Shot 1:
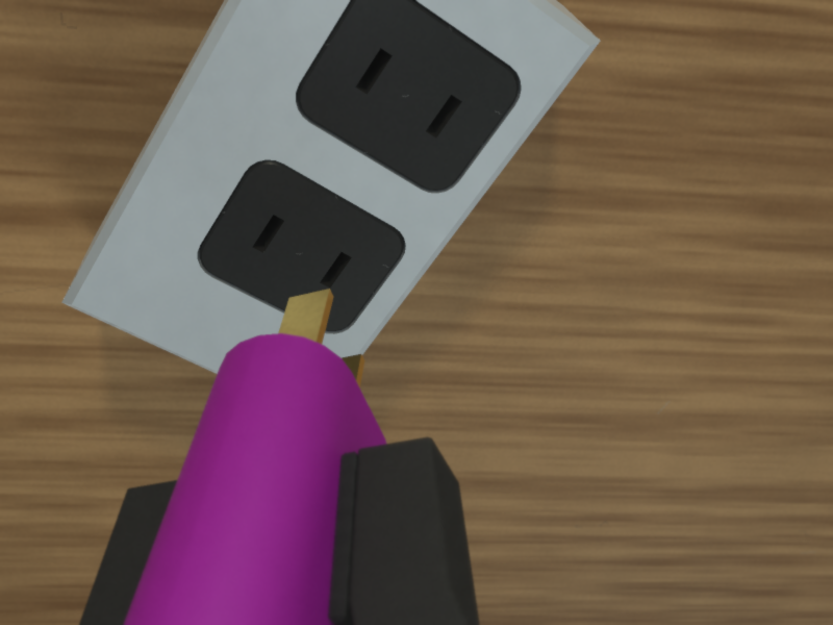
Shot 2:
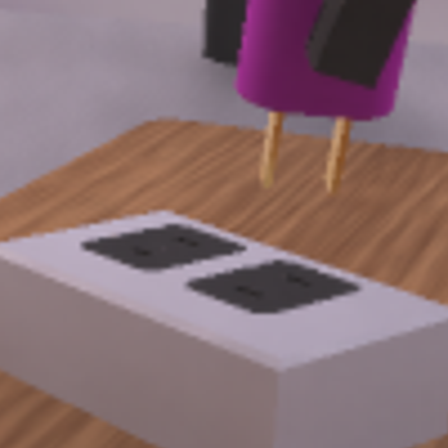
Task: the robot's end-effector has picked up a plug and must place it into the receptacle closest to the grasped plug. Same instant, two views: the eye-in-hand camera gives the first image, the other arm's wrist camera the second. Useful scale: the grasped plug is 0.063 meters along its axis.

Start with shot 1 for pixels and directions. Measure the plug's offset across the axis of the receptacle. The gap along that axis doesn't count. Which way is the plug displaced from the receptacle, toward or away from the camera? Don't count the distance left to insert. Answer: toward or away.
away
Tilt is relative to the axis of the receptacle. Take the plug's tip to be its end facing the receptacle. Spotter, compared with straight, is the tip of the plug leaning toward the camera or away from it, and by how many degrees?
Toward the camera, 8°
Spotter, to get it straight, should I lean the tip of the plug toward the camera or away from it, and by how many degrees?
Away from the camera, 8°
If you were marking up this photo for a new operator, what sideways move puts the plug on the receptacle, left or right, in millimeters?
Left, 4 mm
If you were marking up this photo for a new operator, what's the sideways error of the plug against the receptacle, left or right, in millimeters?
Right, 4 mm
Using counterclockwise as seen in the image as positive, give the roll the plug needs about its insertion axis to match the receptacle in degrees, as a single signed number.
37
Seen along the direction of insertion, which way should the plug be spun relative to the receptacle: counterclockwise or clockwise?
It should be spun counterclockwise.
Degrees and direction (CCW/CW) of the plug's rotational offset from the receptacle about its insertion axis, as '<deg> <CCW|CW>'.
37 CW
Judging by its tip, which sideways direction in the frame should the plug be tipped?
Left
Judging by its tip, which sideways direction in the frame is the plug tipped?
Right
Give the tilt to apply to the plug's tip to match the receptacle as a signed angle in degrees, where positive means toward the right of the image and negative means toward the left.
-9°
